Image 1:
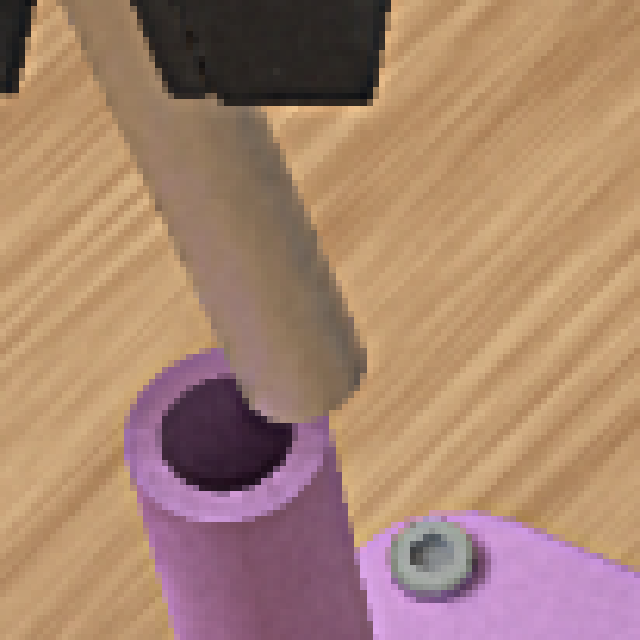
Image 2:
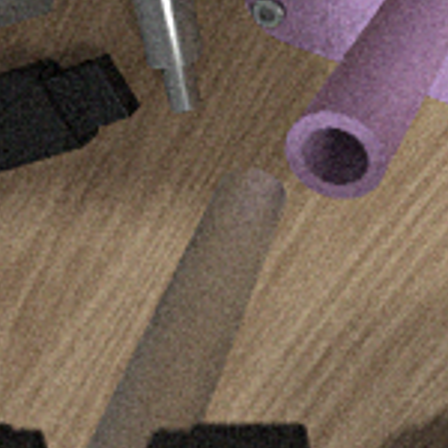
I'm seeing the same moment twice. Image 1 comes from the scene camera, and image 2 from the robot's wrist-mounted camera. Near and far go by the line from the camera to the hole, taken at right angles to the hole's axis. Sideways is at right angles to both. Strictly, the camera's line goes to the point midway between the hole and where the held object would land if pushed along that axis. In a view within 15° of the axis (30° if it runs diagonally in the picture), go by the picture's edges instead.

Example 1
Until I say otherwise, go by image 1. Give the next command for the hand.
Swing the grasped cylinder's tail end 7° right and 5° toward the camera, pivoting on its tip. Shift the grasped cylinder 4.5 mm left and 2.4 mm away from the camera. Then guide it straight in.
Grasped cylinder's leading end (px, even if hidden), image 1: [305, 374]
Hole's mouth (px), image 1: [226, 434]
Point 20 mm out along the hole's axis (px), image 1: [172, 211]
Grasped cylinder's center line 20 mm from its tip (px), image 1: [195, 126]
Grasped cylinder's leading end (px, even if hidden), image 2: [253, 192]
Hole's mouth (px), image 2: [335, 156]
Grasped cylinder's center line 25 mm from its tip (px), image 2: [152, 421]
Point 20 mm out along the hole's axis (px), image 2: [248, 297]
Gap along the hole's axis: 7.6 mm
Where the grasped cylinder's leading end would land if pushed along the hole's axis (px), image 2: [285, 147]
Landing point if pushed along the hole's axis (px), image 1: [322, 454]
